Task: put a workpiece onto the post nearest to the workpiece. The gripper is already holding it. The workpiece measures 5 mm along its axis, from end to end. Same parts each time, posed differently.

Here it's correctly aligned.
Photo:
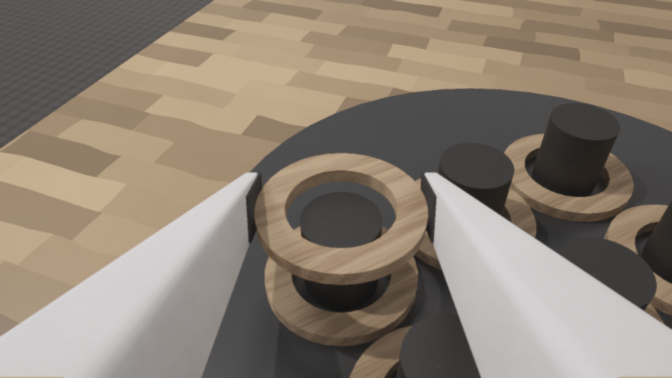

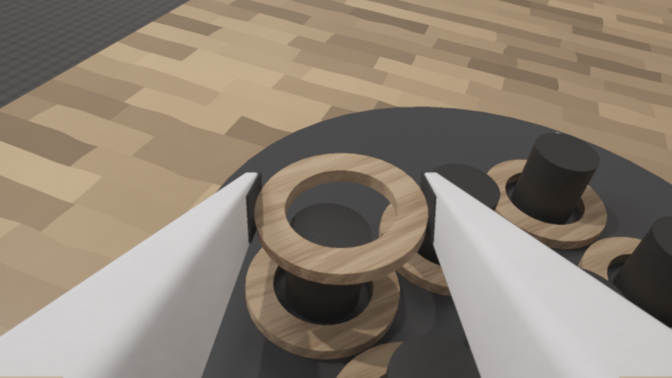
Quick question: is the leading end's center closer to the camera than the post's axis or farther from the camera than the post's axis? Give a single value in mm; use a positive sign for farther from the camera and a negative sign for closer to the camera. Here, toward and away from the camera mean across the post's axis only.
3.2
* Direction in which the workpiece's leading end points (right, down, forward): [0.00, 0.75, 0.67]

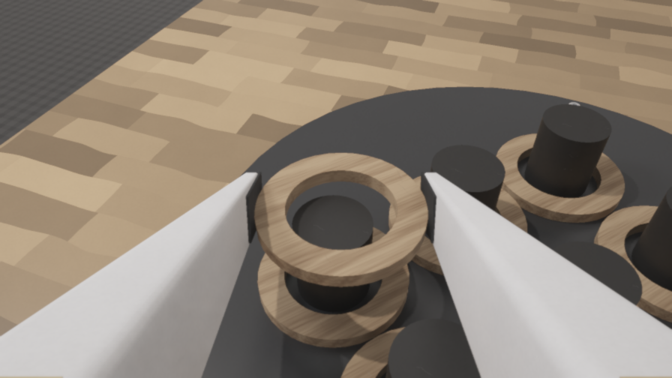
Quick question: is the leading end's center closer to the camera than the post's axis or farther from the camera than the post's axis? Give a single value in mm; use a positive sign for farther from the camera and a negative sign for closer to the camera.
-0.5
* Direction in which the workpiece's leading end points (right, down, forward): [0.00, 0.73, 0.68]

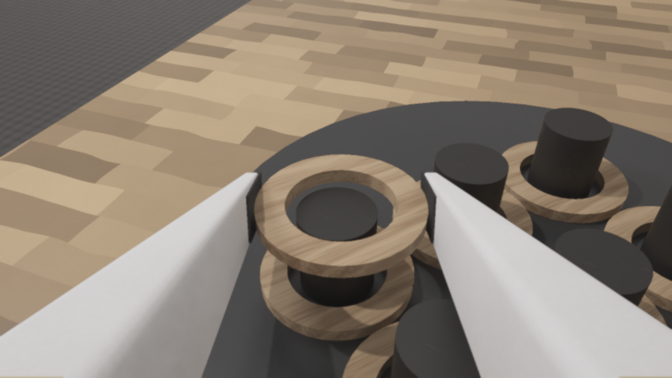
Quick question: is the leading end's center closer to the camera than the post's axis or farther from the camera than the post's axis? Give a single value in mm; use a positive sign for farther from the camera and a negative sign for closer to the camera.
-1.6
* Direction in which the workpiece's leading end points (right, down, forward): [0.00, 0.79, 0.61]
